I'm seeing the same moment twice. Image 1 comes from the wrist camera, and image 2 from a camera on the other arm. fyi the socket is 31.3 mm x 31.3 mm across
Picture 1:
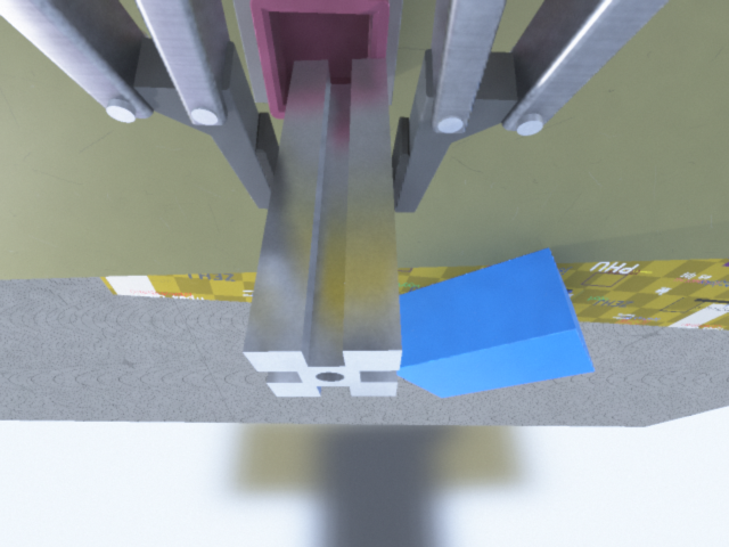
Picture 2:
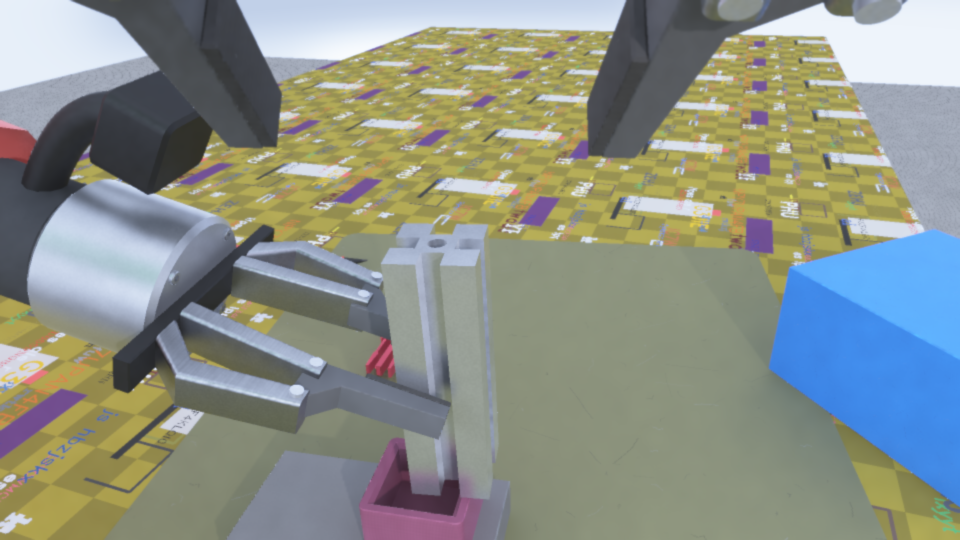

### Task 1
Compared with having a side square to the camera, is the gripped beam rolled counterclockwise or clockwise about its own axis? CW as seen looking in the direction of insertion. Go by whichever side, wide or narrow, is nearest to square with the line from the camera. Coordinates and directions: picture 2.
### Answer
Clockwise
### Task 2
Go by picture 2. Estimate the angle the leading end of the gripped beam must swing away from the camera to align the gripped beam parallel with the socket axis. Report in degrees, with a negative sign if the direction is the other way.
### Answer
-1
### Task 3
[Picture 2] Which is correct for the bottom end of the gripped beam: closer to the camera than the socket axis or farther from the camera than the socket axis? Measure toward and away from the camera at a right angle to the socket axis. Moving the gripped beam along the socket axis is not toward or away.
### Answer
Farther
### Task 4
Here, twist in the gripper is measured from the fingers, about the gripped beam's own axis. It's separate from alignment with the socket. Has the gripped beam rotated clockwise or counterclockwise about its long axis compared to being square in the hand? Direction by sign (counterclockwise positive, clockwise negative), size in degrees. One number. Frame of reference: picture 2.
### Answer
4
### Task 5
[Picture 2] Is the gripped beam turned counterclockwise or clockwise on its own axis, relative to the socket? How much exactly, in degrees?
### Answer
Counterclockwise, 4 degrees
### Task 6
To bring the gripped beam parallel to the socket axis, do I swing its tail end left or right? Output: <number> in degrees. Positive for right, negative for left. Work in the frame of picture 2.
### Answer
1
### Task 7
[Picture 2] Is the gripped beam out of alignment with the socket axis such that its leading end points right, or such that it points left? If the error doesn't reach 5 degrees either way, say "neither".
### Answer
neither
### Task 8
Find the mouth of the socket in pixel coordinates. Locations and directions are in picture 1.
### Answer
[323, 67]
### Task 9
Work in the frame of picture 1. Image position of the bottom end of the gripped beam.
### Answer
[343, 101]
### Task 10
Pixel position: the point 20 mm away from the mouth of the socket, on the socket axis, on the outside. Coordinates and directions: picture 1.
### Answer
[321, 104]
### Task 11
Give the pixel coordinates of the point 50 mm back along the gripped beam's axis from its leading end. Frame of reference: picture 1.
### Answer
[338, 205]
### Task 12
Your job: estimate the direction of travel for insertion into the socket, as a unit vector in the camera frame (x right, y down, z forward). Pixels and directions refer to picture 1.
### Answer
[-0.02, -0.85, 0.52]
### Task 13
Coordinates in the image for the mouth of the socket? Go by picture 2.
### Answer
[423, 476]
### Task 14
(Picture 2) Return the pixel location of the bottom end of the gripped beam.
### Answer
[457, 467]
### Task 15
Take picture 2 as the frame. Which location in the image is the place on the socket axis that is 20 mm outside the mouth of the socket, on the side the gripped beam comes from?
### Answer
[420, 438]
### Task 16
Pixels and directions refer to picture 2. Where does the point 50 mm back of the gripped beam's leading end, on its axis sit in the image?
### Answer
[448, 367]
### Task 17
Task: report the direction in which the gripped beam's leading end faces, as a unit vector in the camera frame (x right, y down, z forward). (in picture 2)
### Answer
[0.05, 0.88, 0.48]
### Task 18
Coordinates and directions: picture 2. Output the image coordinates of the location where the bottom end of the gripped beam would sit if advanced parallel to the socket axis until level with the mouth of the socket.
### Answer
[457, 469]
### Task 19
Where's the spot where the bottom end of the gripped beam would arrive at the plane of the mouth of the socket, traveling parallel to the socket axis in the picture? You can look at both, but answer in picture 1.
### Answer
[343, 100]
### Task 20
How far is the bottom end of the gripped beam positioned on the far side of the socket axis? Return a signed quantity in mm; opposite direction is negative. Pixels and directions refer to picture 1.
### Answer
12
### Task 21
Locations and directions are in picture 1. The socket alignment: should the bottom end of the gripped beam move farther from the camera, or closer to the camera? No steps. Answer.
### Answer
Closer
